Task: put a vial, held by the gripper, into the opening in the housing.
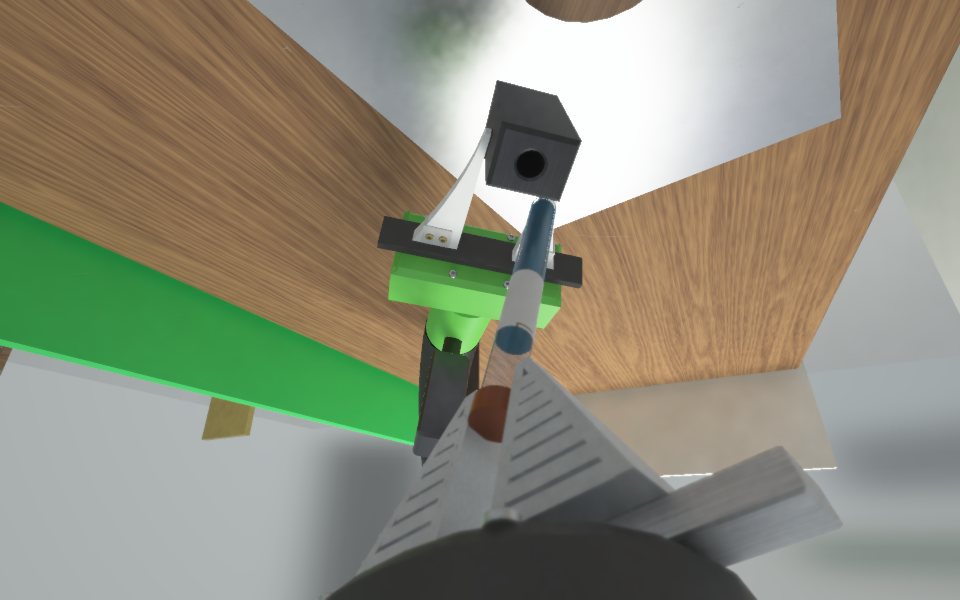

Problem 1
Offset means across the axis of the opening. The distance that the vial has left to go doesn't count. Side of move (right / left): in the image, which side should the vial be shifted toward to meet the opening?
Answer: Left

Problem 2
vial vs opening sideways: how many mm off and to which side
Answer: 1.0 mm, right

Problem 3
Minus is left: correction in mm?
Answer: -1.0 mm

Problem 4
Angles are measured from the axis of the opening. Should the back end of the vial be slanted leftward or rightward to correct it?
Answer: It should be slanted rightward.

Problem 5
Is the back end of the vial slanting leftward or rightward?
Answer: It slants leftward.

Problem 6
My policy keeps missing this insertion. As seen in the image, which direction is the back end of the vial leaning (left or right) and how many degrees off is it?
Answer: Left, 11 degrees

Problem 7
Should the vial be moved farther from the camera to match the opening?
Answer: No

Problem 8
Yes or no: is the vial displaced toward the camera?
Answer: No
